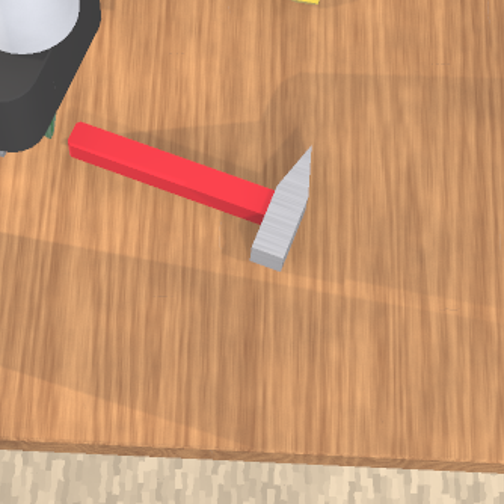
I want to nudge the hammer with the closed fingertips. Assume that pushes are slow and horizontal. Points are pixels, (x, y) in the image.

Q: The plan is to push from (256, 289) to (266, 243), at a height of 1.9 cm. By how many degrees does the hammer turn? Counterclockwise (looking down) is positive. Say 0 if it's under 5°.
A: 0
